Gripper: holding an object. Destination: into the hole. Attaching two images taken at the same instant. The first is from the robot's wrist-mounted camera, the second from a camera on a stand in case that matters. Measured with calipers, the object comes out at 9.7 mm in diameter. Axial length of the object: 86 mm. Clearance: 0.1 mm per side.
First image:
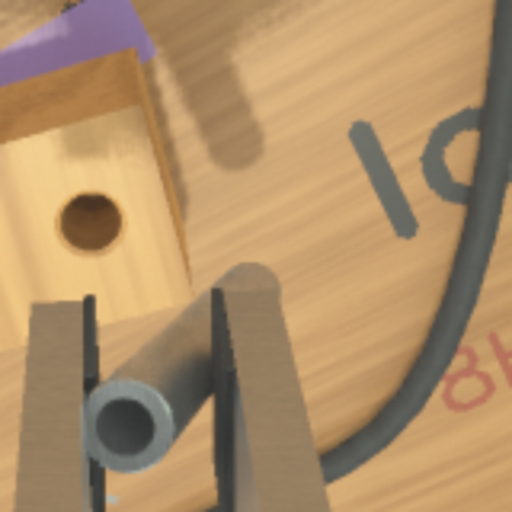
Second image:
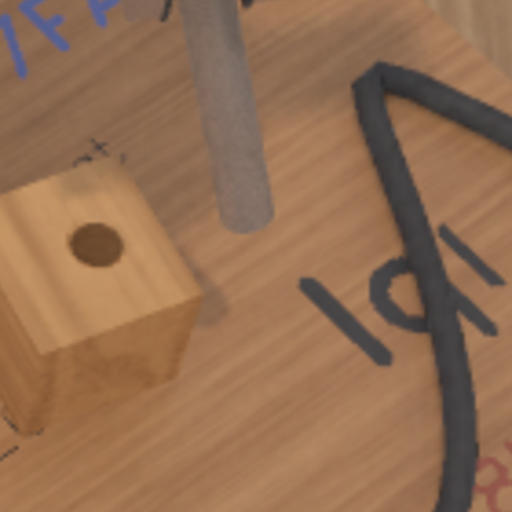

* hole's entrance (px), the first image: [90, 224]
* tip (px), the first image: [249, 293]
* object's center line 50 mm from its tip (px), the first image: [190, 356]
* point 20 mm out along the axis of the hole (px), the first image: [90, 277]
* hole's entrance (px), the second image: [97, 242]
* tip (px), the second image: [247, 215]
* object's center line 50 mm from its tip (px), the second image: [207, 1]
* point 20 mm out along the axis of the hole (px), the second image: [112, 180]
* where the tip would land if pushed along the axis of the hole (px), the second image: [234, 254]
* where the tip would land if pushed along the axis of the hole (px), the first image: [242, 257]
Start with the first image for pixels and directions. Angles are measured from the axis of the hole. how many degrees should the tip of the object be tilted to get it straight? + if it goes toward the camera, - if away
+17.9°
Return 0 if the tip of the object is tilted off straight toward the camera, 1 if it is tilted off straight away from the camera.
1
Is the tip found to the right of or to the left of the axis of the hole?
right
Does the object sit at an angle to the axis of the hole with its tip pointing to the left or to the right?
right
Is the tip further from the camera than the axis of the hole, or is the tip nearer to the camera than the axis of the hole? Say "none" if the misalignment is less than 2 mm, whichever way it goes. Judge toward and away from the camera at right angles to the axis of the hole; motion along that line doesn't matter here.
further
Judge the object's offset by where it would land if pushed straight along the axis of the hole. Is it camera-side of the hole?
No.
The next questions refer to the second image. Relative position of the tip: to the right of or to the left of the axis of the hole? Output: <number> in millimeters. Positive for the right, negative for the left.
25
